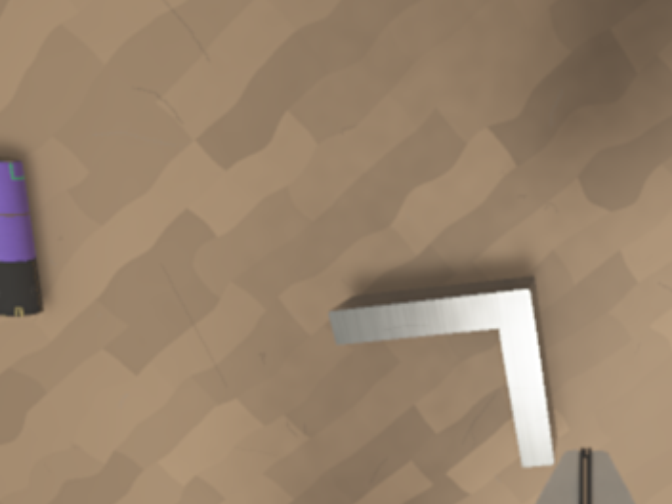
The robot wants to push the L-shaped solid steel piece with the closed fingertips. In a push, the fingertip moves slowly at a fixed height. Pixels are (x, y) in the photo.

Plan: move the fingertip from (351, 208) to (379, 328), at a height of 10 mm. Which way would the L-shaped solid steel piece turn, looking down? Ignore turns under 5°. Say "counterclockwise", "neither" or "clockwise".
counterclockwise
